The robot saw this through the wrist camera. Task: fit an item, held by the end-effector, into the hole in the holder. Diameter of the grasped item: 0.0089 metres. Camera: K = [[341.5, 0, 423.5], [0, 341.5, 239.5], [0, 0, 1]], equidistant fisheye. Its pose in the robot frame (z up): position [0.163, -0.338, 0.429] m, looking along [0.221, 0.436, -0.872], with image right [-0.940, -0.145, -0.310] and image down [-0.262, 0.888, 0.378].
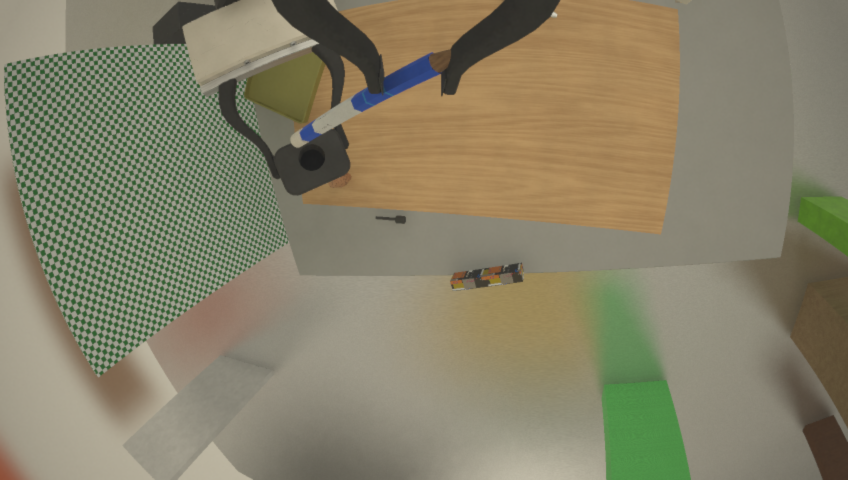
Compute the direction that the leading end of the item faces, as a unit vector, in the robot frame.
[0.82, 0.44, -0.36]
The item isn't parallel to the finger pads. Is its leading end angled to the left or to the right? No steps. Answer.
left
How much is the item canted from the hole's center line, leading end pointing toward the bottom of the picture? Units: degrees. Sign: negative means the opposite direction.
8.4
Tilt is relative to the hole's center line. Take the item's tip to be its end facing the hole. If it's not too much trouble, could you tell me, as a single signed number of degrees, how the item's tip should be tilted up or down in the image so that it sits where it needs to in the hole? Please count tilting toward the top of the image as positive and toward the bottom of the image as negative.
+8.4°
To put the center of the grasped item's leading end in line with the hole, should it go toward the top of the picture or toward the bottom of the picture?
down
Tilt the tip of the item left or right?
Right
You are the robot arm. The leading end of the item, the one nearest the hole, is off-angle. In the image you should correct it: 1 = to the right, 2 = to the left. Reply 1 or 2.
1
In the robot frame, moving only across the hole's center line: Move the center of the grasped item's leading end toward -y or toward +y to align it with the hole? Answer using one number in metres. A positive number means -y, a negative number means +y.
-0.0085
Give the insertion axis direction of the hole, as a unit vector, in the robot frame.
[0.54, 0.33, -0.78]
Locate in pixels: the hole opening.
(311, 157)
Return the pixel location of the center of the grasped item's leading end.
(296, 140)
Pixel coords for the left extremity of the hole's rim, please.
(298, 157)
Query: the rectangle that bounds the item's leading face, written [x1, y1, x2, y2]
[291, 135, 301, 146]
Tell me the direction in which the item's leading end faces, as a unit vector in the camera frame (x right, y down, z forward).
[-0.72, 0.04, 0.69]
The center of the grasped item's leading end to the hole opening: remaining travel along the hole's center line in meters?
Can't tell exactly from nearly end-on: about 0.0000 to 0.0140 m. A look from the side would help.
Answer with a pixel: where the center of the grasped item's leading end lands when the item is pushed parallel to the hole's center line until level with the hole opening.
(297, 142)
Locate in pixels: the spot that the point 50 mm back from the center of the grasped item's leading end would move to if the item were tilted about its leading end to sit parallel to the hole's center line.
(290, 125)
